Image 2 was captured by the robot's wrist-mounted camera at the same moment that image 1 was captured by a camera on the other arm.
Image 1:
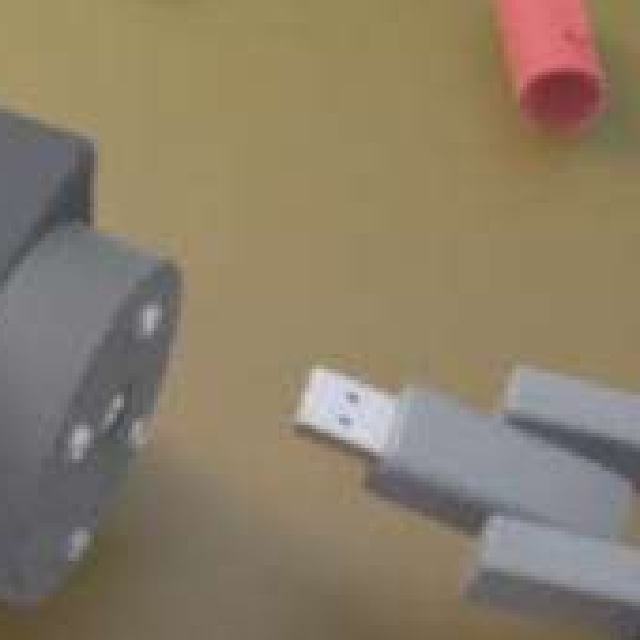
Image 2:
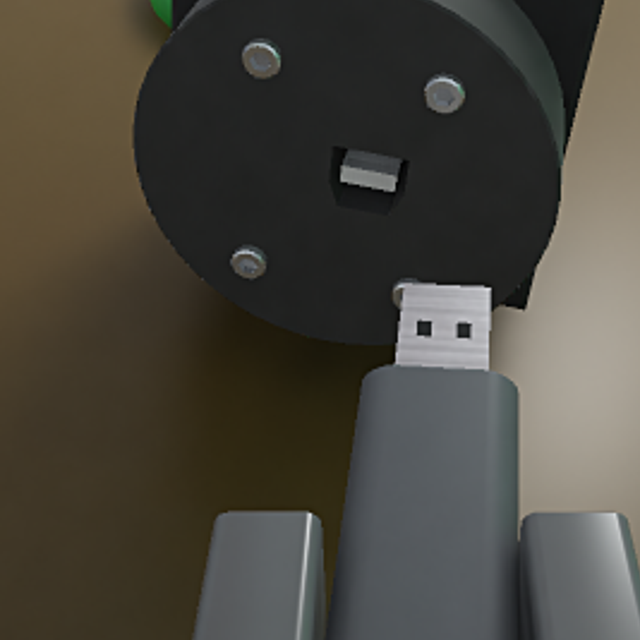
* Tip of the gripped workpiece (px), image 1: (302, 404)
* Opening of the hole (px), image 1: (116, 417)
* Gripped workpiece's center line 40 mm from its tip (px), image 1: (568, 513)
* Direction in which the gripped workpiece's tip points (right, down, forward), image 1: [-0.92, -0.37, 0.12]
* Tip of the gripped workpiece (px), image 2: (447, 310)
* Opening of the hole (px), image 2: (367, 182)
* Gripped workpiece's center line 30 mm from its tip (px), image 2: (425, 612)
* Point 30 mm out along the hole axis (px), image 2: (305, 361)
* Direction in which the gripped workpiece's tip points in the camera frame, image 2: [0.09, -0.64, 0.76]
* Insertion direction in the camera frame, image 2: [0.16, -0.53, 0.83]
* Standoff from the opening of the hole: 21.7 mm
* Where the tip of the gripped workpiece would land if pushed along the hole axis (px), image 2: (470, 186)
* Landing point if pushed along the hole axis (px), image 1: (154, 343)

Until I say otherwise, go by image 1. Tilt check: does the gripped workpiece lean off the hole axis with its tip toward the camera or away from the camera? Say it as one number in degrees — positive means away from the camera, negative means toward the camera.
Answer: -8

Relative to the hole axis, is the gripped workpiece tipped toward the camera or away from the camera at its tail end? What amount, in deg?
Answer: Away, 8°

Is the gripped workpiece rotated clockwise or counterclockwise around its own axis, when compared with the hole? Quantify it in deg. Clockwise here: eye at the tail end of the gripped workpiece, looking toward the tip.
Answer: Counterclockwise, 8°

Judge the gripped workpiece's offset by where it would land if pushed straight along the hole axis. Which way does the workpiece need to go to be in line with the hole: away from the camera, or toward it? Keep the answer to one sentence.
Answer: It needs to go toward the camera.

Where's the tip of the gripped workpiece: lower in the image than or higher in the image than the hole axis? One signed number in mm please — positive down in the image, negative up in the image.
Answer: -11.1

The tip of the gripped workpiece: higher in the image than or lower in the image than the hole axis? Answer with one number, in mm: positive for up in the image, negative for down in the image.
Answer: 11.1
